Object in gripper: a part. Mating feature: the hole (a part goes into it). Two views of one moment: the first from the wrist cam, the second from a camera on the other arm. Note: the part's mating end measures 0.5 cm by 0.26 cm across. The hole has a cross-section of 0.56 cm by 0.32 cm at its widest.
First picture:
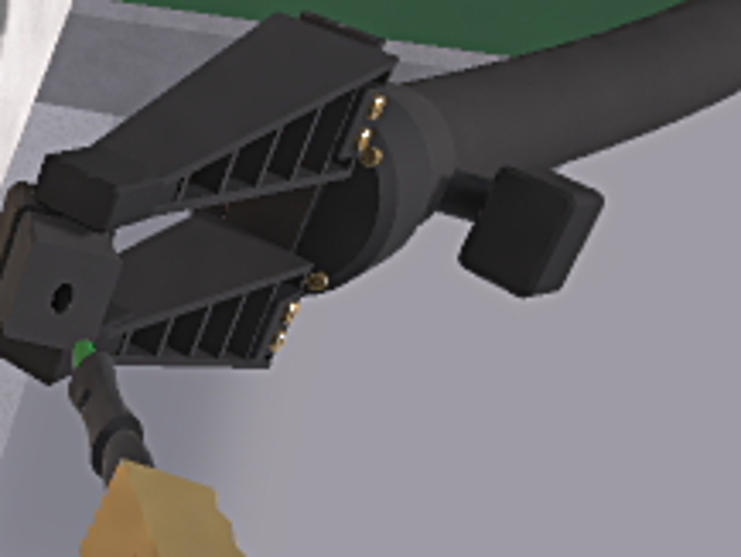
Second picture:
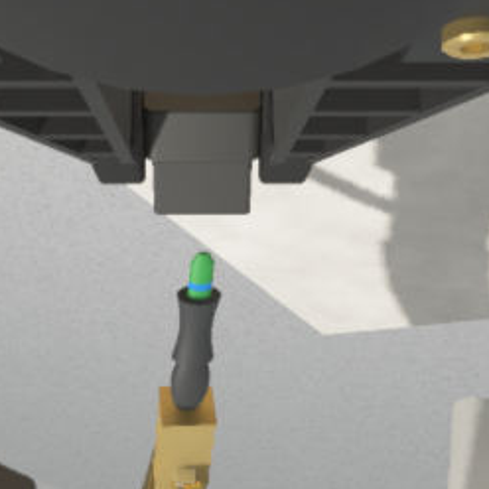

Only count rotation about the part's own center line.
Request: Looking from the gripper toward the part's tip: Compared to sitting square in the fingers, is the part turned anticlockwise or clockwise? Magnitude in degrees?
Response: anticlockwise, 13°
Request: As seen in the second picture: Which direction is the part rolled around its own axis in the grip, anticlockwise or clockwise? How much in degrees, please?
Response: clockwise, 13°
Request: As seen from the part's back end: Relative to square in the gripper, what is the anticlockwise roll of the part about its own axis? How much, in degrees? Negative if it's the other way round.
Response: 13
